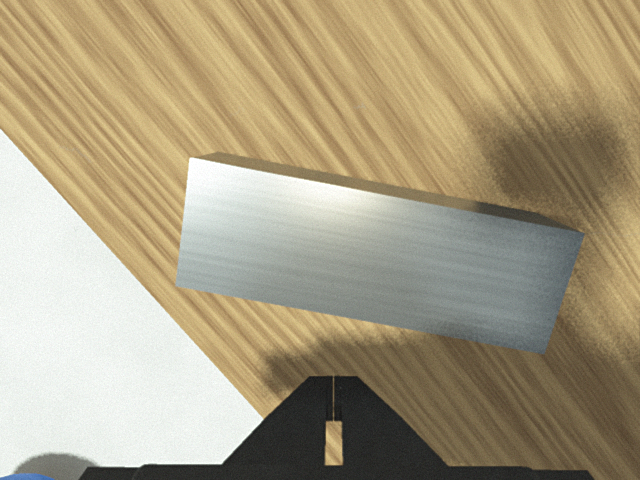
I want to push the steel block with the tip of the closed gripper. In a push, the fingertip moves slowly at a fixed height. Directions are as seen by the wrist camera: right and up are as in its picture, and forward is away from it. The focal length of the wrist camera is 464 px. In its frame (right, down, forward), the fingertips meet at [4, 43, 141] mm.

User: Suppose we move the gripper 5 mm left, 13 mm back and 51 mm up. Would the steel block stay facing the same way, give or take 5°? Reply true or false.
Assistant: false

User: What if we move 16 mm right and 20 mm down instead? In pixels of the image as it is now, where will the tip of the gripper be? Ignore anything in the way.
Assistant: [385, 448]

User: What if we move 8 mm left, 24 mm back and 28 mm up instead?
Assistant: [303, 301]
